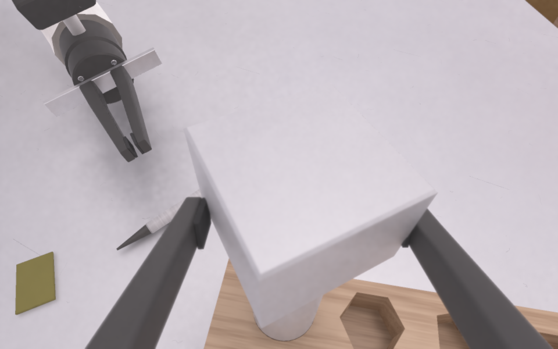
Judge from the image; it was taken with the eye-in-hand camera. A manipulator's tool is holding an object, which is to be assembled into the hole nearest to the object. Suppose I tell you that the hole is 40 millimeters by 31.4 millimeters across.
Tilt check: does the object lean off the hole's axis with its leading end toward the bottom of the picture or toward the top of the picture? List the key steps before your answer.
Leading end at [284, 306]
50 mm back along its center line: [287, 276]
If it were straight, that would be at [283, 279]
The difference has a component of 3.1 px toward the top of the picture
At about 1.92 px/mm, that's 3.1 / 1.92 = 1.6 mm
Its top leans asin(1.6 / 50) = 2° that way, so its leading end points toward the bottom of the picture
=> Down

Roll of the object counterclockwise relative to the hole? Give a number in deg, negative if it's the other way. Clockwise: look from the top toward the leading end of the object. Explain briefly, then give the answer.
Across its leading end, its midline runs from [255, 321] to [310, 292]
Matched to the hole, that would run from [253, 300] to [315, 312]
So it's rolled about 38° counterclockwise
=> 38

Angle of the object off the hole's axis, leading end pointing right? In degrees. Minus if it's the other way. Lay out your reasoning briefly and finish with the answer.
Leading end at [284, 306]
50 mm back along its center line: [287, 276]
If it were straight, that would be at [283, 279]
The difference has a component of 4.5 px right
At about 1.95 px/mm, that's 4.5 / 1.95 = 2.3 mm
Its top leans asin(2.3 / 50) = 3° that way, so its leading end points left
=> -3

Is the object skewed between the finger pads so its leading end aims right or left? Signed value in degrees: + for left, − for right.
2

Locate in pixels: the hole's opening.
[284, 306]

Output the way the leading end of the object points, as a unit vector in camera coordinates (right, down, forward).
[-0.03, 0.62, 0.79]

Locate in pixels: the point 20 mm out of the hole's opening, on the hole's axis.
[283, 297]

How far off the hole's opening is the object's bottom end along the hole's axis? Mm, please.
Hard to tell when looking along the axis: about 0 to 12 mm. A look from the side would settle it.

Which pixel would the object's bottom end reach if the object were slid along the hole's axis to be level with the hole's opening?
[284, 307]

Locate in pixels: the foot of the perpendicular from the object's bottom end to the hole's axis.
[284, 306]
